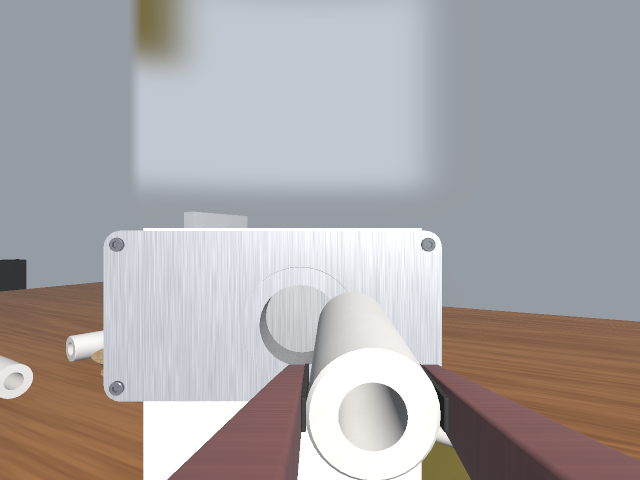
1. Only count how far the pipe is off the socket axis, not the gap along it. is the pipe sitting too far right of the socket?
yes

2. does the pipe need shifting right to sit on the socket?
no

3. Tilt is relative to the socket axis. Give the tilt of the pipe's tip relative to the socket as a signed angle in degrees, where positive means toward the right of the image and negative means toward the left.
+2°

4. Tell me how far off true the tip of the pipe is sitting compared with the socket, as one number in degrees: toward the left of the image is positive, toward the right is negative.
-2°
